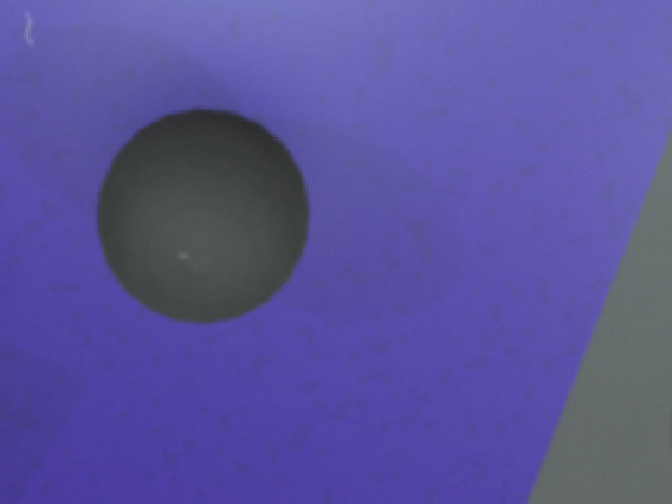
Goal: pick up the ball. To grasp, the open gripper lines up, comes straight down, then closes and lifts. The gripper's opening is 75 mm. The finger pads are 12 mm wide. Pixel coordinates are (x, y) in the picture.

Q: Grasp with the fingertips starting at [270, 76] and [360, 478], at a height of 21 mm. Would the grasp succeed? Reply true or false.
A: false
